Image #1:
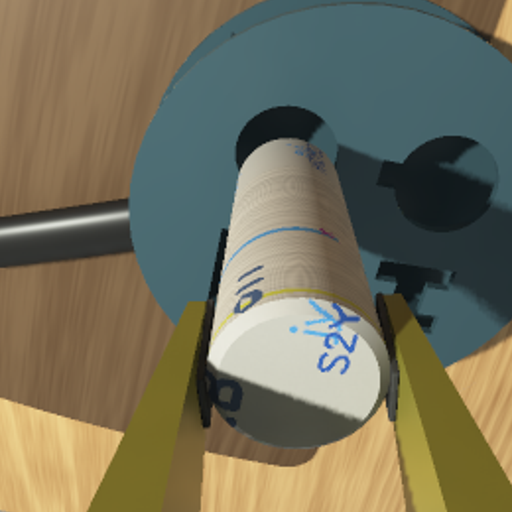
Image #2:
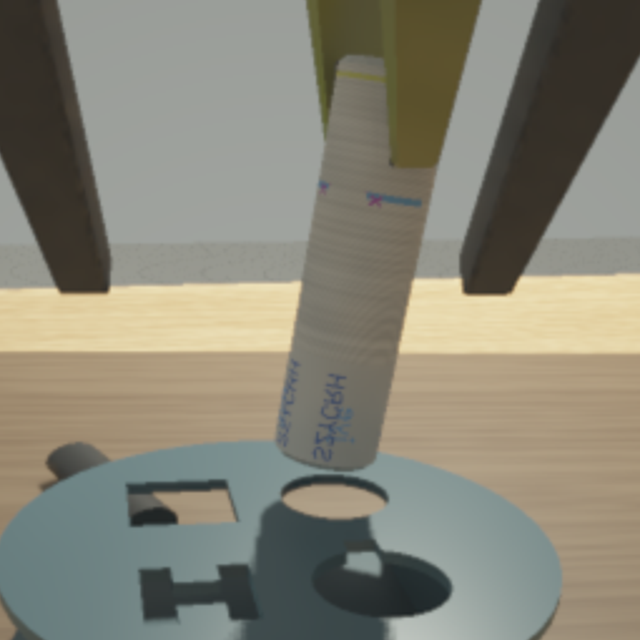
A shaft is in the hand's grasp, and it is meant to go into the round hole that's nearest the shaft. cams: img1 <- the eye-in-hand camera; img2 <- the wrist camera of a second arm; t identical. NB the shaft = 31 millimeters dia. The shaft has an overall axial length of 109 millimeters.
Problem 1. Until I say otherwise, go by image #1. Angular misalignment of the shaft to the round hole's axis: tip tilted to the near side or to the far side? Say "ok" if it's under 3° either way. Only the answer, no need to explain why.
Far side

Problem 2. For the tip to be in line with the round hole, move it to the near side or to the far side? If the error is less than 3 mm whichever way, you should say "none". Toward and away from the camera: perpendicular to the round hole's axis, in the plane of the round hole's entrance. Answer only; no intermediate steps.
Near side

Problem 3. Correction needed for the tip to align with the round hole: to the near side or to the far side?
Near side
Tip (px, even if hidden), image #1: (287, 185)
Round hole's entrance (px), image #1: (286, 154)
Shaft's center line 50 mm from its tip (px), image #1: (291, 248)
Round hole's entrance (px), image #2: (334, 495)
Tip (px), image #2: (323, 455)
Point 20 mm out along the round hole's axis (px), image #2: (338, 433)
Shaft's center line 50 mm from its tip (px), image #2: (355, 288)
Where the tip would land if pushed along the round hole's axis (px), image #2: (321, 497)
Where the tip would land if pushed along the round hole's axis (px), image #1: (287, 166)

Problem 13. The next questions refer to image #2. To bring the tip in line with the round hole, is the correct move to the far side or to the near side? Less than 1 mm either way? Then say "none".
Far side

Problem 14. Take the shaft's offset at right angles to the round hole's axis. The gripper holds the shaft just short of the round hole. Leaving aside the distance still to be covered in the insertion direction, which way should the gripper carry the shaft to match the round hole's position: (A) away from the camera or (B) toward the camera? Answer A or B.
A
